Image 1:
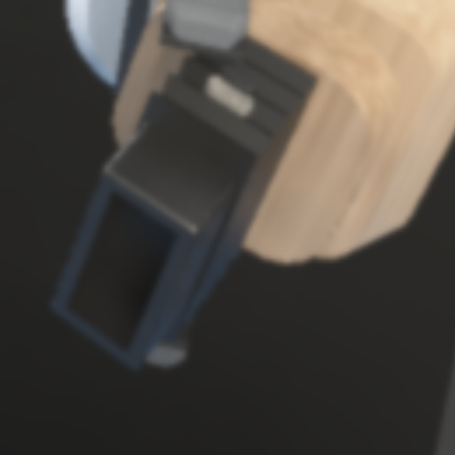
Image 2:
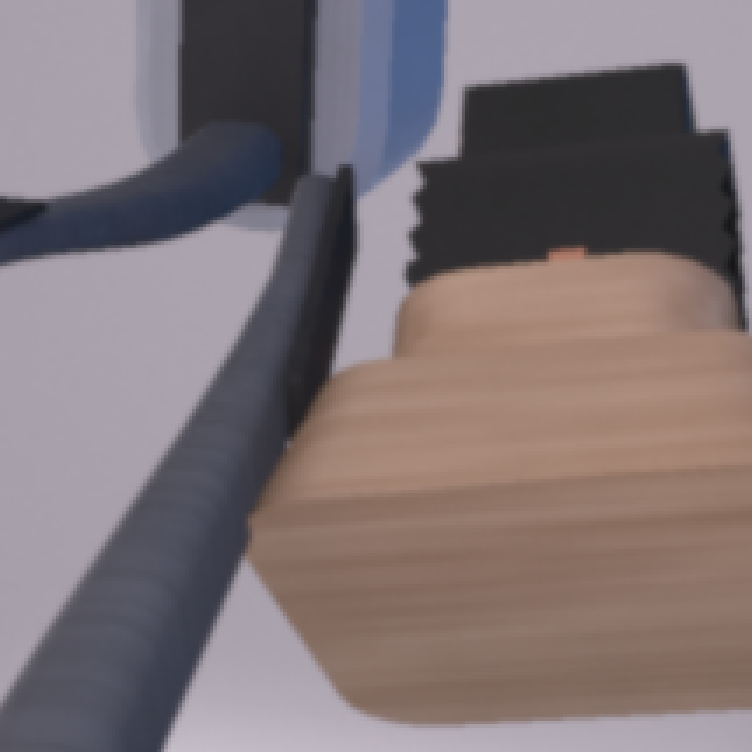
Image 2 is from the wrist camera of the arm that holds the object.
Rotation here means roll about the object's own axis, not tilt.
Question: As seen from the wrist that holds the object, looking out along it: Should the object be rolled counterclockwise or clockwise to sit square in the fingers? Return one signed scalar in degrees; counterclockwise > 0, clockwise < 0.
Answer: -10
